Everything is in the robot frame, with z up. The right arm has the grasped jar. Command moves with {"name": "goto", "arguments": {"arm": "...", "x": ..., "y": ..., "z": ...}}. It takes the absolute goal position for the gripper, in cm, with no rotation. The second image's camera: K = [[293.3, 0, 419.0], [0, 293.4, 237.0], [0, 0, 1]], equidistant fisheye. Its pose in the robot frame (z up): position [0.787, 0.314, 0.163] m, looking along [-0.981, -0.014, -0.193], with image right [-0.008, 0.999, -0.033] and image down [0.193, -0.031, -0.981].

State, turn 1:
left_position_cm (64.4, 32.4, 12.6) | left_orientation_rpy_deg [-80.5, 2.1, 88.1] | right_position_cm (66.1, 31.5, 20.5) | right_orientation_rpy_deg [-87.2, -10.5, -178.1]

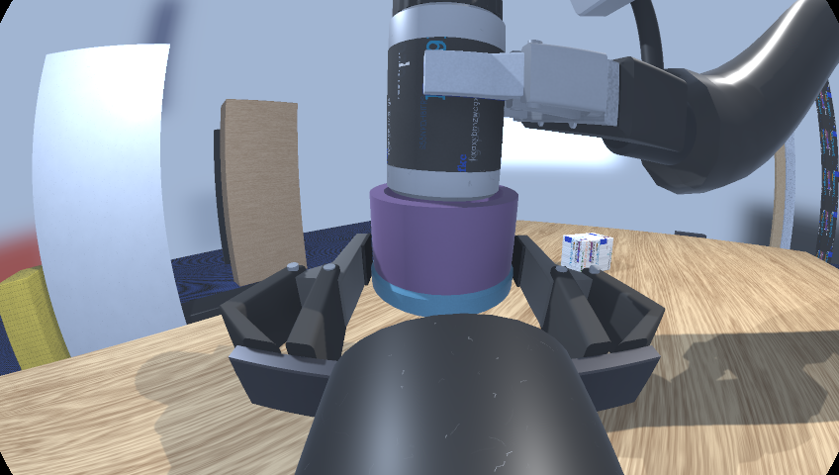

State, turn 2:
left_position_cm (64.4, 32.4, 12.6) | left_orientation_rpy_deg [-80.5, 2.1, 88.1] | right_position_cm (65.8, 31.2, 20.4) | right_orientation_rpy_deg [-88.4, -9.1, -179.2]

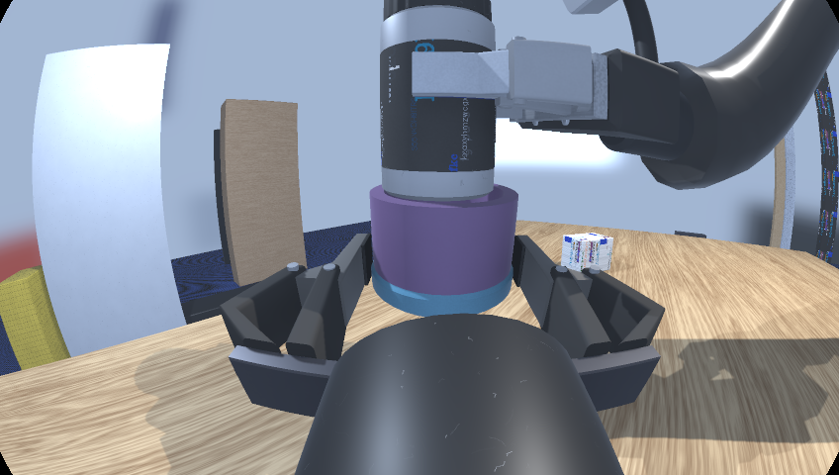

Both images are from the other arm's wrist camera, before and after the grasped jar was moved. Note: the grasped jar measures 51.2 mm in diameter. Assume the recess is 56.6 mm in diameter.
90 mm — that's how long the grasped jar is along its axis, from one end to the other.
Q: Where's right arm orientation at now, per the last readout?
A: [-88.4, -9.1, -179.2]
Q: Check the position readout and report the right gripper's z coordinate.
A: 20.4 cm
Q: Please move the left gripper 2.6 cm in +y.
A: {"name": "goto", "arguments": {"arm": "left", "x": 64.4, "y": 35.0, "z": 12.6}}
